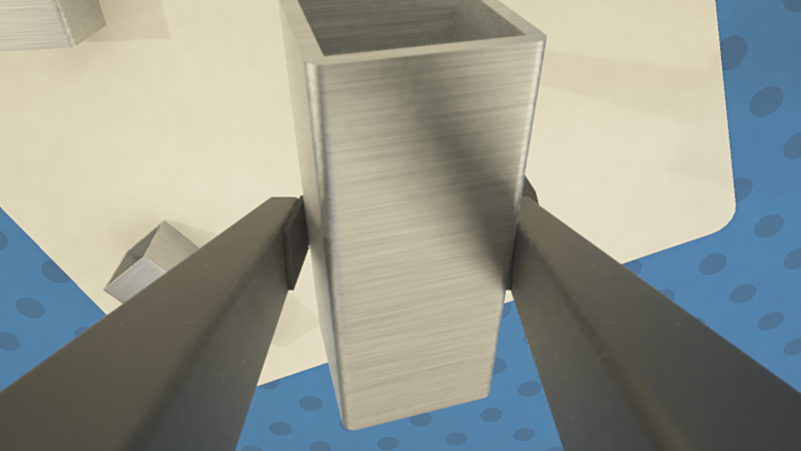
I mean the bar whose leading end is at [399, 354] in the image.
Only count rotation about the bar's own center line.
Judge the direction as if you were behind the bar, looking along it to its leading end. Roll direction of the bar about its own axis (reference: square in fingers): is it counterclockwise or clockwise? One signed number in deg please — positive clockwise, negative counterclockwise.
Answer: -16

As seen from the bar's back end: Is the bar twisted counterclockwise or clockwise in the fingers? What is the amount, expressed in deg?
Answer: counterclockwise, 16 degrees

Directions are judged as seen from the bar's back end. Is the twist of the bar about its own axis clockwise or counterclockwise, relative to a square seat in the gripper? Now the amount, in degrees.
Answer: counterclockwise, 16 degrees

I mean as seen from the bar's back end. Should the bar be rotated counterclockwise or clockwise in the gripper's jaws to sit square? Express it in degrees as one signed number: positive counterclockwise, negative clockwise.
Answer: -16
